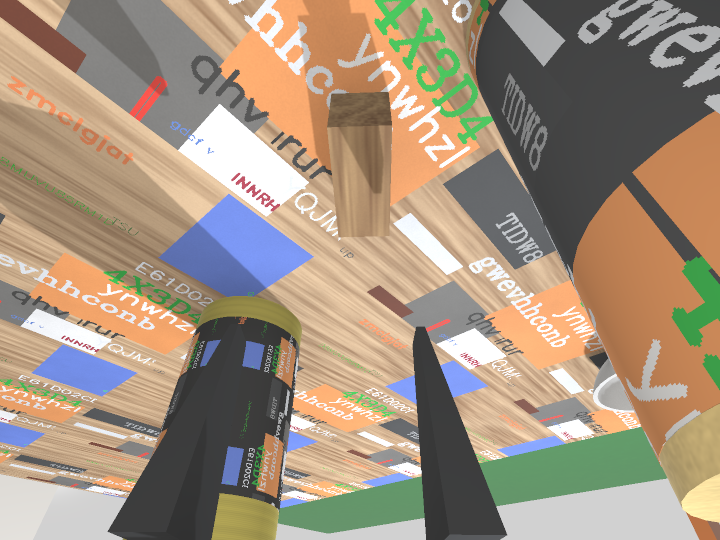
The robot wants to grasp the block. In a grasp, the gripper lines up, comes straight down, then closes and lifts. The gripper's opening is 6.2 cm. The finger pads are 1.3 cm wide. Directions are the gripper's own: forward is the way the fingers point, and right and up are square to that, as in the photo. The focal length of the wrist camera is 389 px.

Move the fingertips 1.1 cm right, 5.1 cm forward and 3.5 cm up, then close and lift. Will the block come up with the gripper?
Yes.
